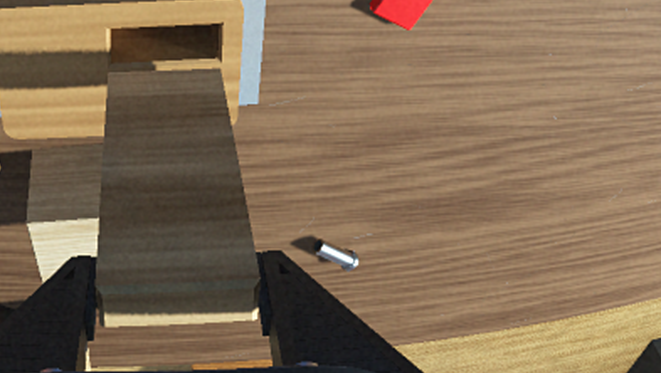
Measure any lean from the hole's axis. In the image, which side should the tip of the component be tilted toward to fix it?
Left

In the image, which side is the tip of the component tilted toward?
Right

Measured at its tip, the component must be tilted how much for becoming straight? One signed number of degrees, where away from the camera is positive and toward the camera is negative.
-6.0°

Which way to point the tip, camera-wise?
Toward the camera.

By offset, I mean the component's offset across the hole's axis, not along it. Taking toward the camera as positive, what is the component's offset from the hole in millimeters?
-6.8 mm

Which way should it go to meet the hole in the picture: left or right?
Right

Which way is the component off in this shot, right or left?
It's off to the left.
